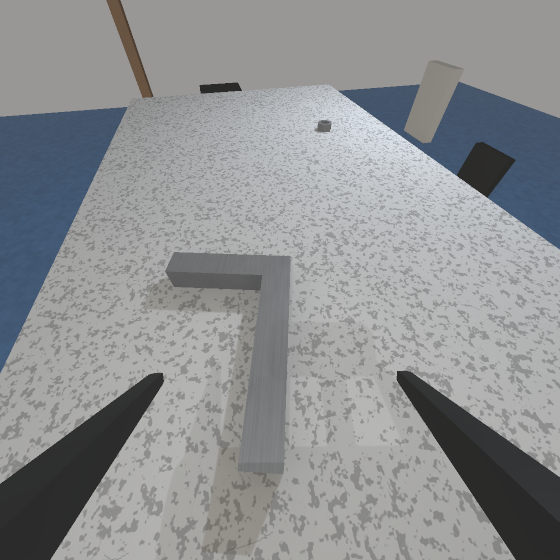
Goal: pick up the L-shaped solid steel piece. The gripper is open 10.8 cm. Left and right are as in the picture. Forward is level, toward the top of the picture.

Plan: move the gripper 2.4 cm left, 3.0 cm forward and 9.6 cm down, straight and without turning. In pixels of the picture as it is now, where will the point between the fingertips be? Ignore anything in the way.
(252, 374)

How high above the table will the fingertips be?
-1.9 cm

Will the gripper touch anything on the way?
Yes

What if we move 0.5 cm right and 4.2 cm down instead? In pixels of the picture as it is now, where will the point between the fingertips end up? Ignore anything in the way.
(288, 397)

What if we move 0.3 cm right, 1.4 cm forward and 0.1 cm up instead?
(287, 346)
